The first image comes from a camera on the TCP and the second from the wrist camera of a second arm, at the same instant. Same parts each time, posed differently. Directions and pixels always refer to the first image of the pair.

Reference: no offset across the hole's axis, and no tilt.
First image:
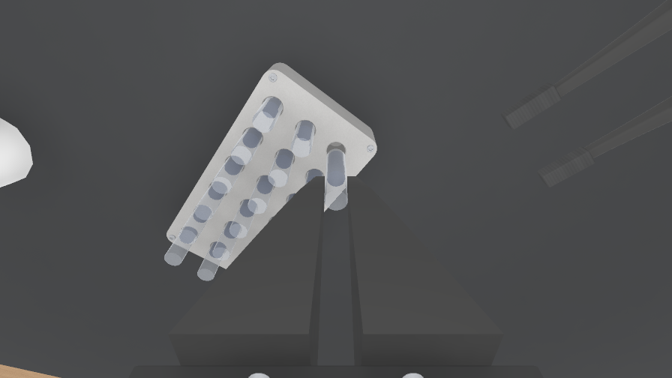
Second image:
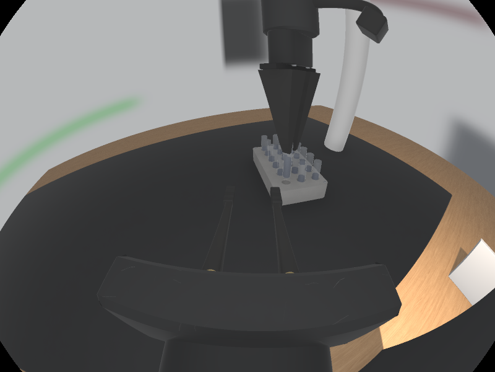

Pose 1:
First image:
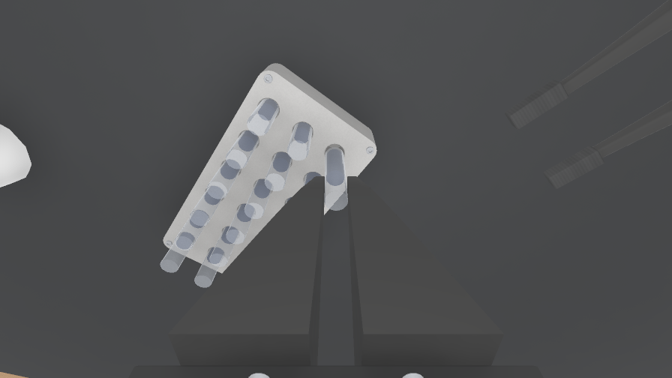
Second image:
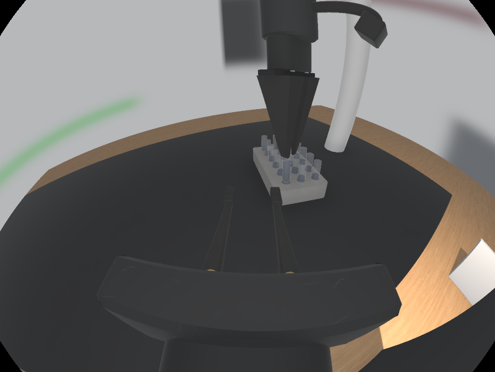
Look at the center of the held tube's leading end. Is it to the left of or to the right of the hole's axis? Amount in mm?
left, 0.1 mm
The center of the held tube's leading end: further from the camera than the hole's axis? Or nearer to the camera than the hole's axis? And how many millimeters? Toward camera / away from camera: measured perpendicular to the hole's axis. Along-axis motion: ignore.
0.0 mm
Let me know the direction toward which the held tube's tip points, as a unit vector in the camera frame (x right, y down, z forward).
[-0.02, -0.53, 0.85]
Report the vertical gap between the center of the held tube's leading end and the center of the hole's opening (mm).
2.5 mm

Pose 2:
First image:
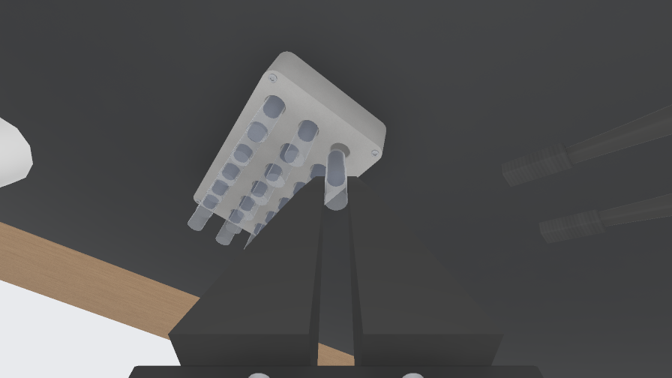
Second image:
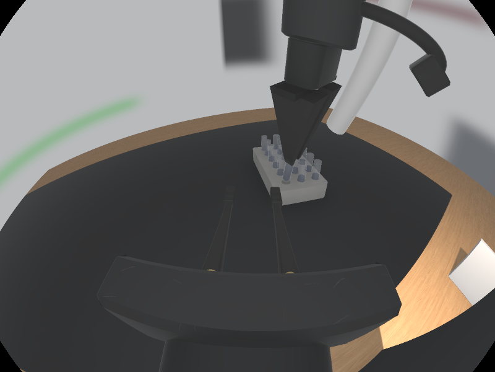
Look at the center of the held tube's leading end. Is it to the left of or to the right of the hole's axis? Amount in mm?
left, 1.3 mm
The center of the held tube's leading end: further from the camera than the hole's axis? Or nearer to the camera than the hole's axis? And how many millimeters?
further, 2.0 mm
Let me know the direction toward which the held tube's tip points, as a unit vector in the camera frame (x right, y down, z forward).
[0.00, -0.50, 0.86]
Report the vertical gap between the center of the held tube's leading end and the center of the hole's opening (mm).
4.0 mm

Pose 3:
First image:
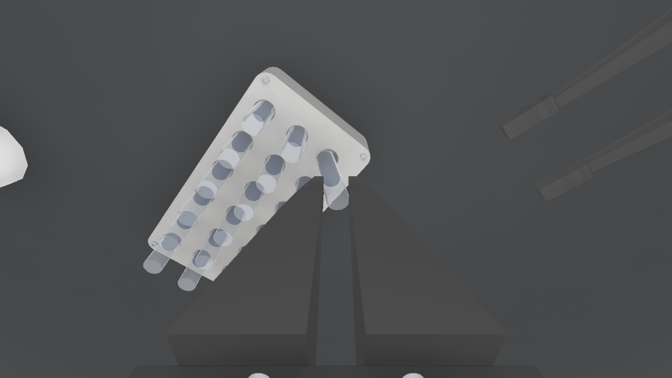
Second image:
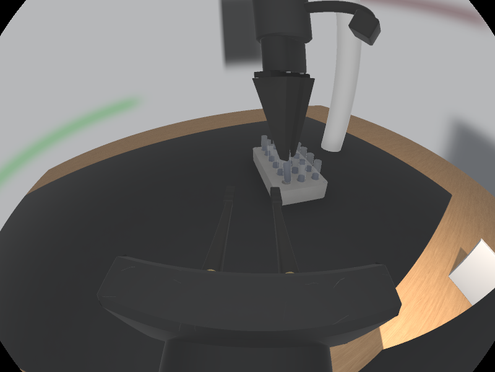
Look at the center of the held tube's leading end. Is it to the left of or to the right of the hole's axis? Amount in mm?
left, 2.5 mm
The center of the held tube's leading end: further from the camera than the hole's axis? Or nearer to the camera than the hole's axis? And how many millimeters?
nearer, 1.3 mm
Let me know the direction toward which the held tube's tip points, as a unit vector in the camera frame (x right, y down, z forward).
[-0.16, -0.49, 0.86]
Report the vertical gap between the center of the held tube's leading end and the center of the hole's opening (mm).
1.1 mm

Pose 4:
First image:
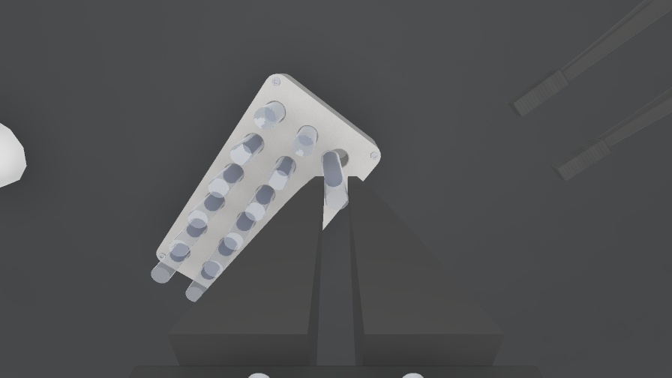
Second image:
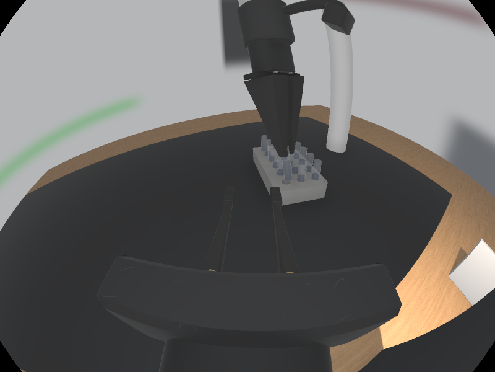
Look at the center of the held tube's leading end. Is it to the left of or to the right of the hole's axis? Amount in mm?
left, 5.7 mm
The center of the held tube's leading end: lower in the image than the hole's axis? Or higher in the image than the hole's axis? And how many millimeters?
higher, 0.9 mm
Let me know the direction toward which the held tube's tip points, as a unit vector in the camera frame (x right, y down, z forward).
[-0.08, -0.49, 0.87]
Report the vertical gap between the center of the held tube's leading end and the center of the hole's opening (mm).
1.1 mm

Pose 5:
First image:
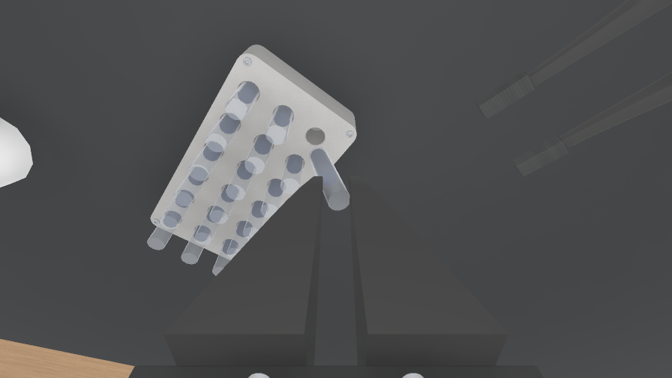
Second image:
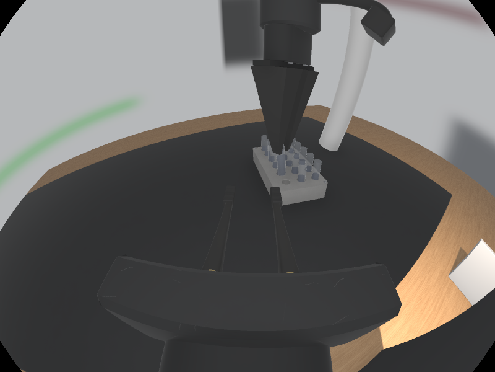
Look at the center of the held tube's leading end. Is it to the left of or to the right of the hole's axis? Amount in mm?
right, 2.9 mm
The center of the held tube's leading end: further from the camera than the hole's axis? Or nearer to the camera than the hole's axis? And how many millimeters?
further, 5.9 mm
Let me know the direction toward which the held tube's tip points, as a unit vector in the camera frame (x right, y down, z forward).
[-0.25, -0.53, 0.81]
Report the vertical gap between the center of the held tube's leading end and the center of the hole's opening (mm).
13.3 mm
